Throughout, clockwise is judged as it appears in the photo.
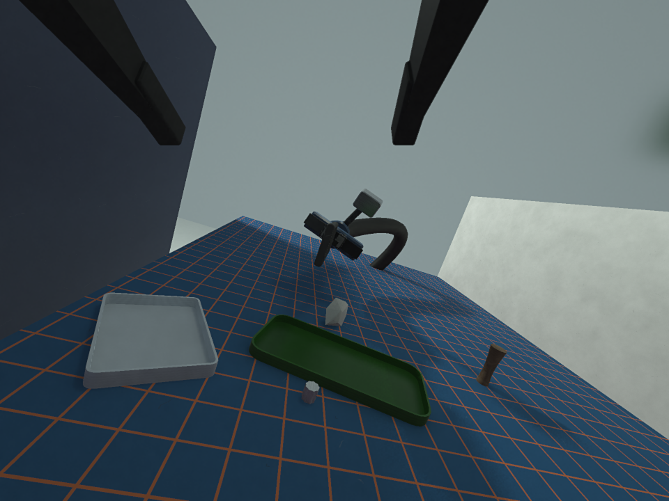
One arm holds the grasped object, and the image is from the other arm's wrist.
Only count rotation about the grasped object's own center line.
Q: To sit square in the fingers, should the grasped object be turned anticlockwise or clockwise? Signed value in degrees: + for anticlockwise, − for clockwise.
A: -16

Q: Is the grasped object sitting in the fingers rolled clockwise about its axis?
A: no
